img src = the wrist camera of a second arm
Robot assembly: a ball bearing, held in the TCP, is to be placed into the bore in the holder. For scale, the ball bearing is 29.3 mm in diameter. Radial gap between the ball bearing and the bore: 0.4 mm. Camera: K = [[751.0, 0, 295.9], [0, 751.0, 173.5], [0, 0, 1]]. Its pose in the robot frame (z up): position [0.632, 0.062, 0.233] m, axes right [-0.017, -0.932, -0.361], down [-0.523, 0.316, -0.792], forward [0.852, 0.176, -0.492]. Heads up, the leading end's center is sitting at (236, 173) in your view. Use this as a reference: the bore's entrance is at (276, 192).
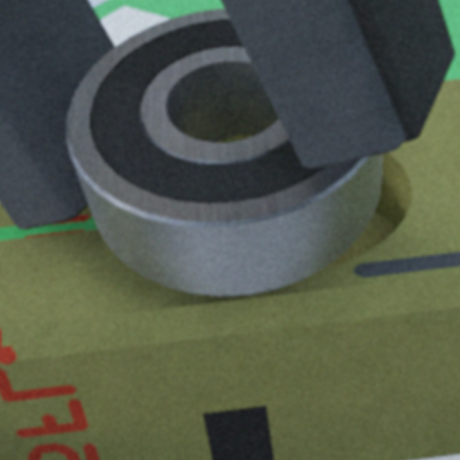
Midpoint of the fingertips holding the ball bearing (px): (221, 145)
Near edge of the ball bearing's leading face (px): (248, 294)
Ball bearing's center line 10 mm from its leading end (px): (226, 100)
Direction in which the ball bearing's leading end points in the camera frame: [0.04, 0.67, 0.74]
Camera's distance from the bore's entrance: 8.4 cm
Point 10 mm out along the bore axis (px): (267, 112)
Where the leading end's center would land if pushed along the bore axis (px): (243, 222)
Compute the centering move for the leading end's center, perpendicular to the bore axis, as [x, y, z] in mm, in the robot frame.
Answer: [5.4, -3.3, -1.0]
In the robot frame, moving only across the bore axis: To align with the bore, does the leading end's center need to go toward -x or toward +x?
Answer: +x
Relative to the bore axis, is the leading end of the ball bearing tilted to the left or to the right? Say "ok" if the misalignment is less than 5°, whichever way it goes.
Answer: ok
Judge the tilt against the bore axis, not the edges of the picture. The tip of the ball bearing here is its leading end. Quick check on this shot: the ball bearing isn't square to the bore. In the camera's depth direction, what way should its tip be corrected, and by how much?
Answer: Toward the camera, 16.2°
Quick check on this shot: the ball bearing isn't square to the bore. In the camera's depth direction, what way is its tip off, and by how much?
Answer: Away from the camera, 16.2°
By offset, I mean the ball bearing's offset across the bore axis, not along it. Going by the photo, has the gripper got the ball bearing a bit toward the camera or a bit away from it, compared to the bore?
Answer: A bit toward the camera, 5 mm.
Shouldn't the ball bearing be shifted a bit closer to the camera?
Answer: No
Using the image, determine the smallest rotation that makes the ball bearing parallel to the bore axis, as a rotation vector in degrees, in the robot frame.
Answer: [-2, 15, 5]
